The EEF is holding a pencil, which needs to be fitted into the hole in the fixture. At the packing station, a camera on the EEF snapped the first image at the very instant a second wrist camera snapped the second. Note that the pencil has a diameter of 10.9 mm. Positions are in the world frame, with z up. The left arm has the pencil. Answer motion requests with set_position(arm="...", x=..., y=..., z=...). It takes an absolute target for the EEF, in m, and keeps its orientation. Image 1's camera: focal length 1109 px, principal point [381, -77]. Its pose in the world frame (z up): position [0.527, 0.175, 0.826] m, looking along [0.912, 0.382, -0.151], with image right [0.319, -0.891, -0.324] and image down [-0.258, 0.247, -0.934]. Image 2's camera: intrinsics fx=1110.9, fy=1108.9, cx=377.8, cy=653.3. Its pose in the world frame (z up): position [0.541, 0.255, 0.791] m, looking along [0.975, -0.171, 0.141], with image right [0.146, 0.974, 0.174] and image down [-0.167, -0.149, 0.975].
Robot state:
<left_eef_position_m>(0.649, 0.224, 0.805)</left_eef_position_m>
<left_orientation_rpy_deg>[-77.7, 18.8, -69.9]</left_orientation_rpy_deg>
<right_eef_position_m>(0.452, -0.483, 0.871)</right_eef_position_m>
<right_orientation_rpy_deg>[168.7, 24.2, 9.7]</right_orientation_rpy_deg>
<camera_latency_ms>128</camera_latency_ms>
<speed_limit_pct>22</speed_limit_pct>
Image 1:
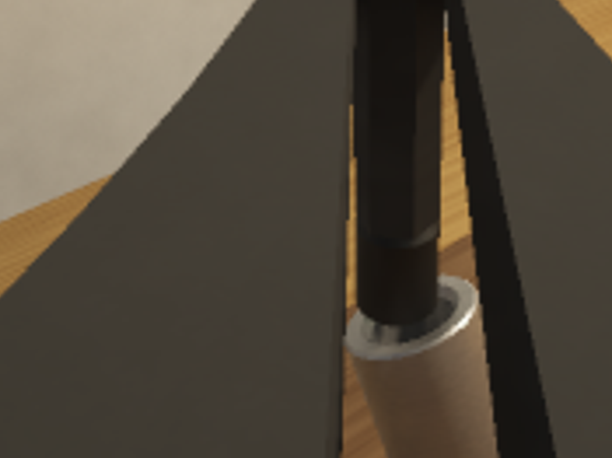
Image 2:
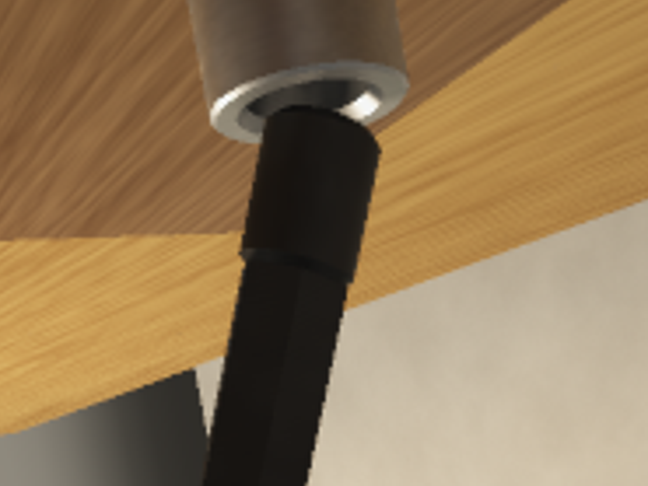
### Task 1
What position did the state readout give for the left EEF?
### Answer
(0.649, 0.224, 0.805)
